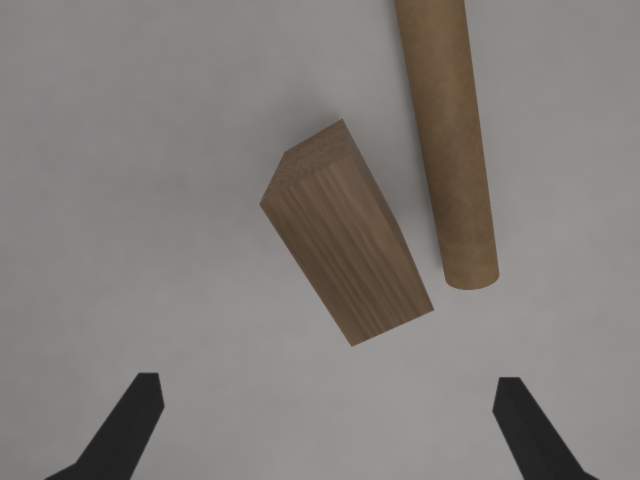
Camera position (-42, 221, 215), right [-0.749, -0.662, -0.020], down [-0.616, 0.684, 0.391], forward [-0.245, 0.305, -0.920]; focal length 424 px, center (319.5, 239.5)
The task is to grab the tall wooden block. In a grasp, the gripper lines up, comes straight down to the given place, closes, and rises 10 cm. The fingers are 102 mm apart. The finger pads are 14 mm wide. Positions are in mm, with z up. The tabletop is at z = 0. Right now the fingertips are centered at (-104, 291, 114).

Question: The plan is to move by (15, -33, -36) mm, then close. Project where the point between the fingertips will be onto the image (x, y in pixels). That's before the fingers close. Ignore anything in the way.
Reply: (357, 241)

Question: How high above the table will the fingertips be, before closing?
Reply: 78 mm

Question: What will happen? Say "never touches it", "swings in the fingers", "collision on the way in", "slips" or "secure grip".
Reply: secure grip

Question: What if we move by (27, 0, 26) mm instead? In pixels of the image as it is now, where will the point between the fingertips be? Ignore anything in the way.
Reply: (240, 412)

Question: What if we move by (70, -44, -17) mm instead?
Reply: (241, 117)
